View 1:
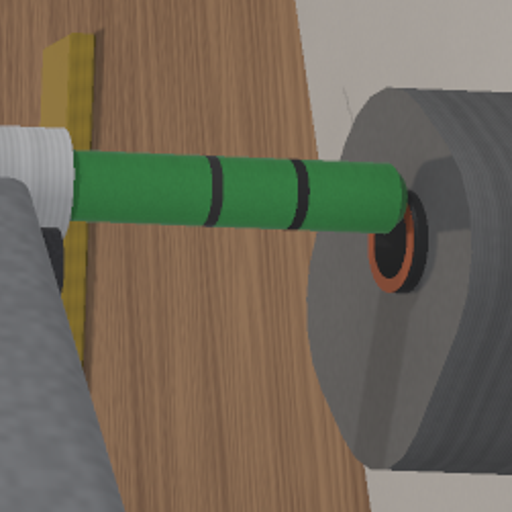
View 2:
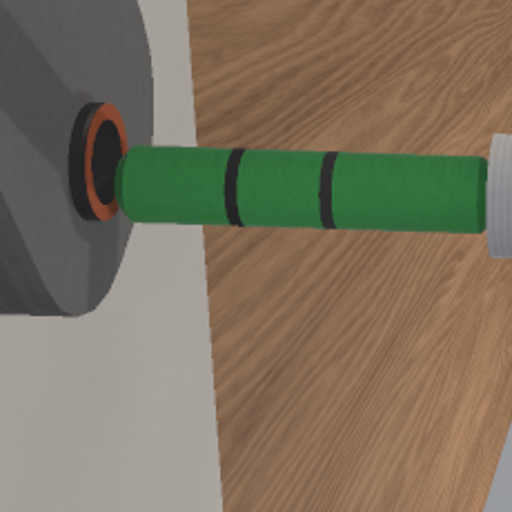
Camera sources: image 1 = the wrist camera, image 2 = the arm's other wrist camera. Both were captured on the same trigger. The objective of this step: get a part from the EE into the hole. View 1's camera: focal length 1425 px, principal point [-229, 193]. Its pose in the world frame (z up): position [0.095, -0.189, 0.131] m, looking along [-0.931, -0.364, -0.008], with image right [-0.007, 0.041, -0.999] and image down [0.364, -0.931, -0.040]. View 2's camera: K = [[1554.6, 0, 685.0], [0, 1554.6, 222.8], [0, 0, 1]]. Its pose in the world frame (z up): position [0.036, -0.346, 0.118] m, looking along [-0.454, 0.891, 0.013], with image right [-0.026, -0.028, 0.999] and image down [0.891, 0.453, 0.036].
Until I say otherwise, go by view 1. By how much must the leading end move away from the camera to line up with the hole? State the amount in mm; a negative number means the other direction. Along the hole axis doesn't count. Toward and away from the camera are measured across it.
1.2

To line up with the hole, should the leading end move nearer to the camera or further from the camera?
Further

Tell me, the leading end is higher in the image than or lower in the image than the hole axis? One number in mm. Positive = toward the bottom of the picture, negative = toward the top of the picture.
-3.8

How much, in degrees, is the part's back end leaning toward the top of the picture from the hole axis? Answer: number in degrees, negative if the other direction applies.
0
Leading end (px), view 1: [396, 198]
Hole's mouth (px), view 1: [390, 241]
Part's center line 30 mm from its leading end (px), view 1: [61, 185]
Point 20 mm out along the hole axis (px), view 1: [169, 232]
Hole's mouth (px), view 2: [106, 162]
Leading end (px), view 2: [124, 183]
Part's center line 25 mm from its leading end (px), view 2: [432, 193]
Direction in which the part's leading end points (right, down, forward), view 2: [-1.00, -0.03, -0.01]
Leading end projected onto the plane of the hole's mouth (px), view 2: [122, 183]
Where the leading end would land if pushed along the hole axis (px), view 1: [398, 198]

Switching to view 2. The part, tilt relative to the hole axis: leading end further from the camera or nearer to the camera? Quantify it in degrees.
0°
